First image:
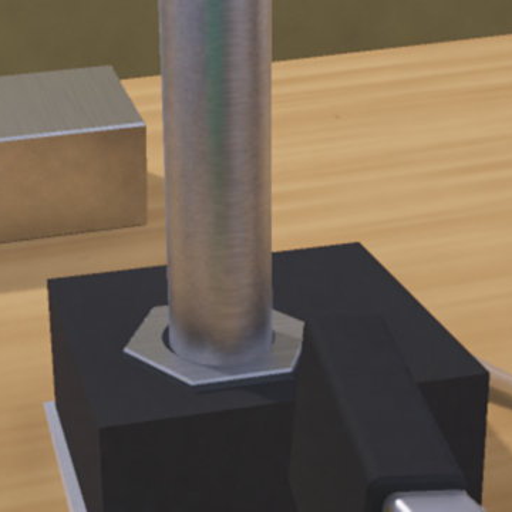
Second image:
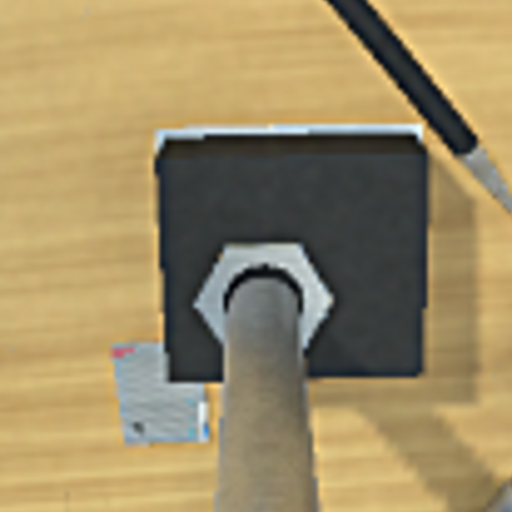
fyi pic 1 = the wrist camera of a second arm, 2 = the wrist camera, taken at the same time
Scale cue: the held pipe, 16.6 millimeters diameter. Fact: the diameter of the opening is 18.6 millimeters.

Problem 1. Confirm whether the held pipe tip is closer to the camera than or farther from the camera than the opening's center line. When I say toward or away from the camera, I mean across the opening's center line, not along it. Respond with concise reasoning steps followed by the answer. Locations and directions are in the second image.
The second image: leading end at (263, 311), opening at (264, 303)
The first image: leading end at (220, 340), opening at (218, 335)
Let g be the gap along the axis, d the offset away from the second image's camera, and s the offset to the right in the second image
s ≈ -0.2 mm
In the second image it looks 2.0 mm out along the axis: 0.33 g + 0.94 d = 2.0
In the first image it looks -0.8 mm out along the axis: 0.89 g - 0.44 d + 0.11 s = -0.8
Solving: g = 0.2 mm, d = 2.1 mm
Answer: Farther
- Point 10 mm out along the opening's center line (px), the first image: (217, 280)
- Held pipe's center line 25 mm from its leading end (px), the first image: (218, 197)
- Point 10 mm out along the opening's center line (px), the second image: (264, 317)
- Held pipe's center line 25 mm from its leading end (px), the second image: (264, 351)
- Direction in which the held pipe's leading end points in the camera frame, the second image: [-0.08, -0.43, 0.90]
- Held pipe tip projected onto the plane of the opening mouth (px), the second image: (263, 311)
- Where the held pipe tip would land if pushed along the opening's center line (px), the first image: (220, 341)
